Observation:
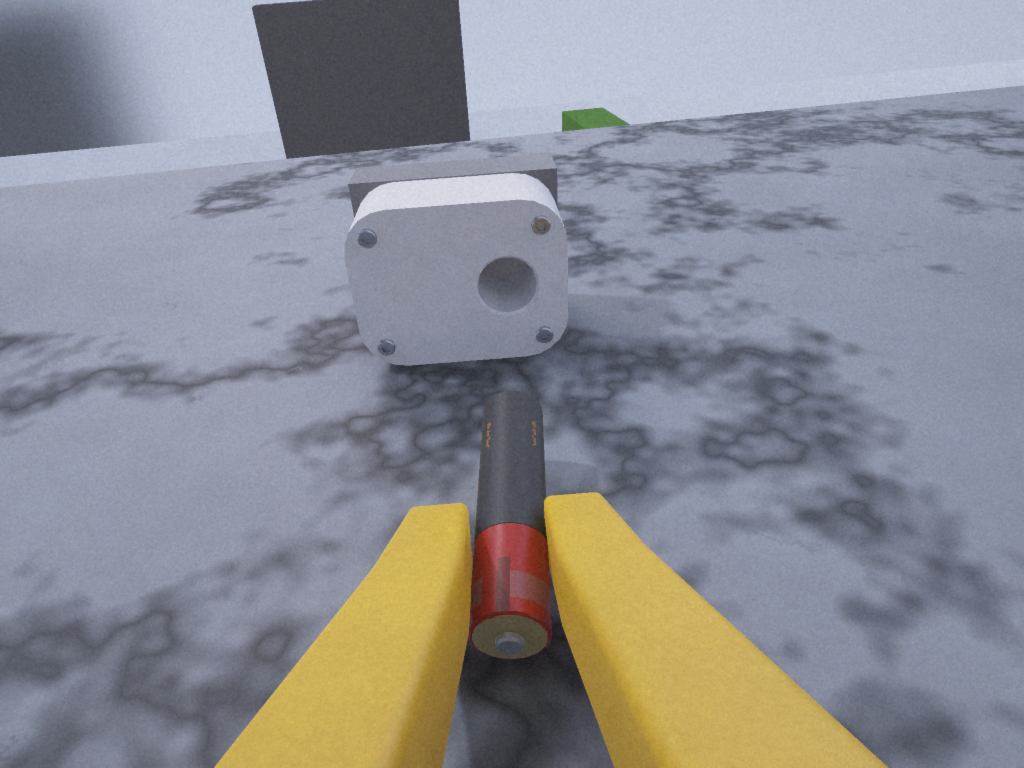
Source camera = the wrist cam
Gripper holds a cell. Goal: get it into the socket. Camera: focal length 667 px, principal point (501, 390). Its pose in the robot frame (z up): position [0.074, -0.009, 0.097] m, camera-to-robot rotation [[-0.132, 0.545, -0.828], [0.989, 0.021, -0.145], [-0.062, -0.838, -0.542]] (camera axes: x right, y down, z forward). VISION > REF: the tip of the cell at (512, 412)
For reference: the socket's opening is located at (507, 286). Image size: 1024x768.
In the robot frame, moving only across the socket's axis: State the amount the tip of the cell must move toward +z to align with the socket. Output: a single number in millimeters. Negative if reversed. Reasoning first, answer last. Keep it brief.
Move to the right ≈ 1.9 mm, along [-0.18, 0.98, 0.05]
Move away from the viewer ≈ -7.8 mm, along [-0.01, 0.05, -1.00]
z: 1.9 × 0.05 + -7.8 × -1.0 = 7.9 mm
So: 7.9

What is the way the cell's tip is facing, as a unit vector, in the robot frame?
[-0.99, -0.11, 0.08]

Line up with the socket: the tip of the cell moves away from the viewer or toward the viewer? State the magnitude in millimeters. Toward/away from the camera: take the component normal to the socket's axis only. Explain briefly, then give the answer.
Tip at (512, 412), socket at (507, 286)
Gap along the axis ≈ 36.5 mm
Pushed straight in, it lands at (502, 319)
Its miss has a component of 32.3 px away from the viewer
Scale that way ≈ 4.15 px/mm
Offset = 32.3 / 4.15 = 7.8 mm
So: Toward, 7.8 mm

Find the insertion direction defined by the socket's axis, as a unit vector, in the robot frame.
[-0.98, -0.18, 0.00]

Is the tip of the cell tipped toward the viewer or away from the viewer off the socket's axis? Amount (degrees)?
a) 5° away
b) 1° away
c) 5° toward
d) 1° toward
c

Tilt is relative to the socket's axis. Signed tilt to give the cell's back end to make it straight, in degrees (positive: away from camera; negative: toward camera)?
-5°
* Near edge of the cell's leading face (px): (509, 390)
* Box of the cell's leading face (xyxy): [484, 390, 541, 433]
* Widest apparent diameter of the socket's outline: 59 px
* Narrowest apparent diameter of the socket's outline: 54 px
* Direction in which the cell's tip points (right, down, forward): [0.02, -0.61, 0.79]
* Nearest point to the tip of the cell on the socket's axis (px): (519, 373)
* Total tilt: 7°
